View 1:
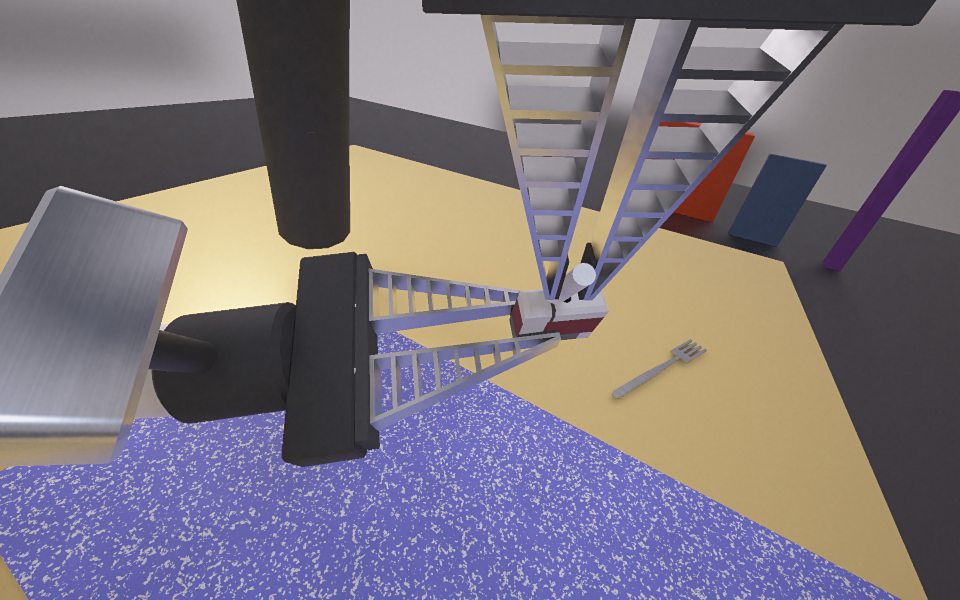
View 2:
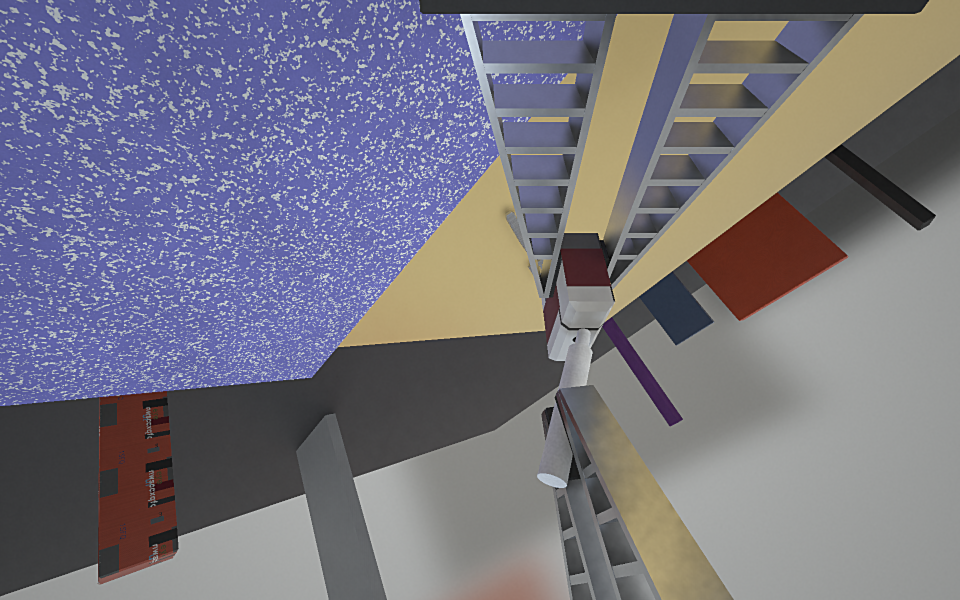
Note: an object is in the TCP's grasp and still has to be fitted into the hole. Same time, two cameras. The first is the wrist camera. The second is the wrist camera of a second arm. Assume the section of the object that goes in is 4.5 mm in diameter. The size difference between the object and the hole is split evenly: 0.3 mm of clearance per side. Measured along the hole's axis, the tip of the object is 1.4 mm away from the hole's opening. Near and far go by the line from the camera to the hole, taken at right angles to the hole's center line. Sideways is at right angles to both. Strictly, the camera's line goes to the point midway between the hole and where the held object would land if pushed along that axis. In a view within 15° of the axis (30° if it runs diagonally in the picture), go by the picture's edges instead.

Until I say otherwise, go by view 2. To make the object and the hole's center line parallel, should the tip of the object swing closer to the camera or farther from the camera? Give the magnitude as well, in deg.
13 deg closer

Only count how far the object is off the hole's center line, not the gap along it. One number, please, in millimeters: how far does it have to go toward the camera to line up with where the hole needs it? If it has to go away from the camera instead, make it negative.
-7 mm

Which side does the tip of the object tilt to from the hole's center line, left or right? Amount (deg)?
17 deg right

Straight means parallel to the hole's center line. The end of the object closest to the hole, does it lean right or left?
It leans right.

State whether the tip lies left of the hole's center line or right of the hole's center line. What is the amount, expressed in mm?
2 mm right

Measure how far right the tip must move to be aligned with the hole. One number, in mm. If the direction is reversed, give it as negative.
-2
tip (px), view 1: [552, 298]
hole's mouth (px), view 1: [565, 297]
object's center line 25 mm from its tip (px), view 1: [565, 288]
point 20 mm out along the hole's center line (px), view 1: [579, 274]
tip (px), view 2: [584, 332]
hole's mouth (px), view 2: [580, 339]
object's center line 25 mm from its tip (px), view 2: [570, 394]
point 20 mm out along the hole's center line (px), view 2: [589, 392]
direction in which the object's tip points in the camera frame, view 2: [0.34, -0.69, 0.64]
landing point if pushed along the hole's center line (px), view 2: [583, 329]
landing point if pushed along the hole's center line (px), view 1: [551, 299]

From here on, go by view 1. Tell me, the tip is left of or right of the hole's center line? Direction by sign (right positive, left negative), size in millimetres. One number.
-5

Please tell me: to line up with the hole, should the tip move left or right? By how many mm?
5 mm right

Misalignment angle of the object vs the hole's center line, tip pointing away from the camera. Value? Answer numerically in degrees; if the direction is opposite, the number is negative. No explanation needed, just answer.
20

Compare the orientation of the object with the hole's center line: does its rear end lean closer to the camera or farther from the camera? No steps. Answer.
closer

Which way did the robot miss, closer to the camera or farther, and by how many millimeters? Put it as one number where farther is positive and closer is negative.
-5 mm
